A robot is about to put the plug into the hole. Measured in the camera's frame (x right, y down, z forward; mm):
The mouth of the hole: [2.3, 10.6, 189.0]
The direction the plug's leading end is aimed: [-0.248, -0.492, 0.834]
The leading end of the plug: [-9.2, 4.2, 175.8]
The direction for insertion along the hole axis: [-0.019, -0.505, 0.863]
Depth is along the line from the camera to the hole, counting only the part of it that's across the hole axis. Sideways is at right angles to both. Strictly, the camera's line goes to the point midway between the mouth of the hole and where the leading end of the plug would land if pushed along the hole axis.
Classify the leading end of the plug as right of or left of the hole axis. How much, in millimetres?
left, 11.7 mm
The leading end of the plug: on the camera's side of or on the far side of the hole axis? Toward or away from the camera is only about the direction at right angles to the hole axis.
camera's side
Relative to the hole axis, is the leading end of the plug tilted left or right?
left
